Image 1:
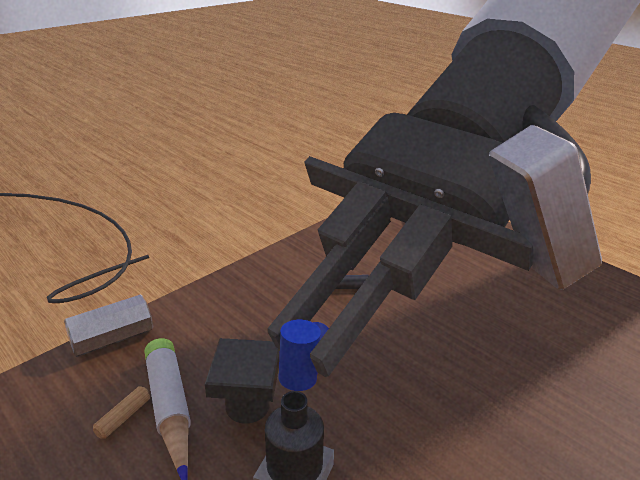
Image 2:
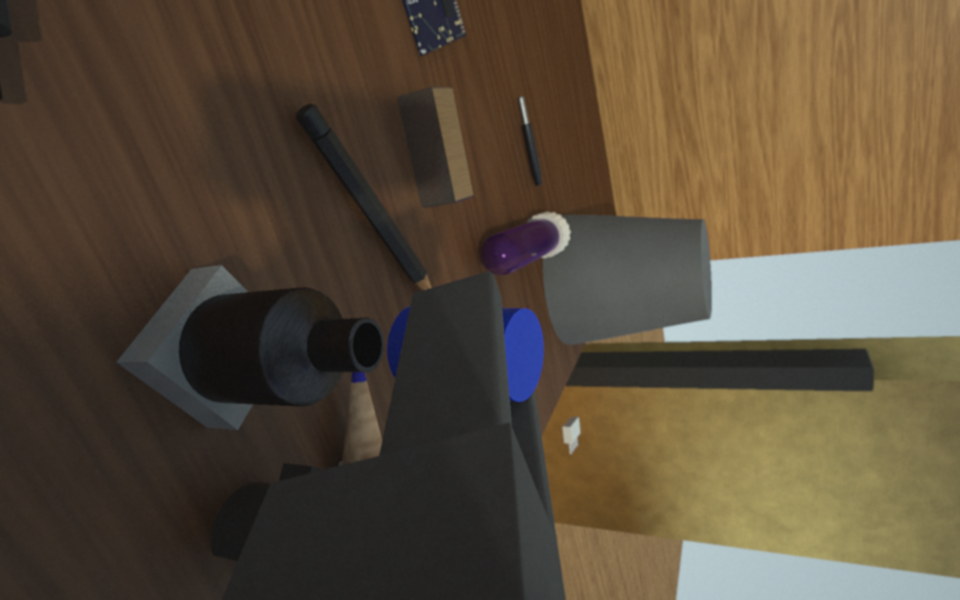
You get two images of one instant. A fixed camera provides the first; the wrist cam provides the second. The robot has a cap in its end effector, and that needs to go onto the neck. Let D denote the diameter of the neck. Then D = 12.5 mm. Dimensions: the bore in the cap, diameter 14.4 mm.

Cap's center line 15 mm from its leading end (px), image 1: (299, 352)
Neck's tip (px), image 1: (294, 400)
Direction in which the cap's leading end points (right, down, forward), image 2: [-0.85, -0.02, 0.52]
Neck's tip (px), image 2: (367, 344)
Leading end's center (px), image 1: (297, 378)
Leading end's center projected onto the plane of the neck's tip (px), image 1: (297, 399)
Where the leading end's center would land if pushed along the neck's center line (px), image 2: (362, 347)
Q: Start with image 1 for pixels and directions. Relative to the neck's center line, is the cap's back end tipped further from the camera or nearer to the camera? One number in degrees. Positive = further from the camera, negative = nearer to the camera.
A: 5.3
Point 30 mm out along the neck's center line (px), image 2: (485, 342)
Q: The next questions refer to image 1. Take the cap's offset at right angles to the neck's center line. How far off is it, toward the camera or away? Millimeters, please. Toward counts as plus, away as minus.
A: -0.9 mm
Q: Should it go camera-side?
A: Yes.
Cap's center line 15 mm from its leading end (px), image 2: (472, 350)
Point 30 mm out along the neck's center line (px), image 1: (293, 353)
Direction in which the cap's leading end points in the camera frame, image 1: [-0.07, 0.89, 0.45]
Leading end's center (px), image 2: (413, 346)
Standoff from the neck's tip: 13.7 mm
